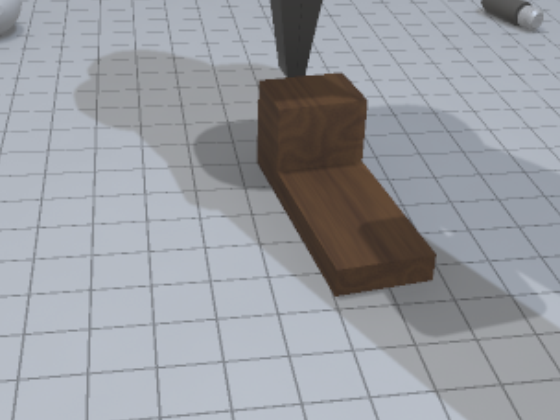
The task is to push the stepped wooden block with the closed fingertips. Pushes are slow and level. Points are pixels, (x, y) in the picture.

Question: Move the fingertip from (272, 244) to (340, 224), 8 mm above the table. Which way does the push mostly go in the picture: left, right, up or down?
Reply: right

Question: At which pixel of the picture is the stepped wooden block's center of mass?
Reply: (325, 167)

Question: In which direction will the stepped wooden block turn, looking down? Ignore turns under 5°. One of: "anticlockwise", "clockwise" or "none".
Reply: anticlockwise
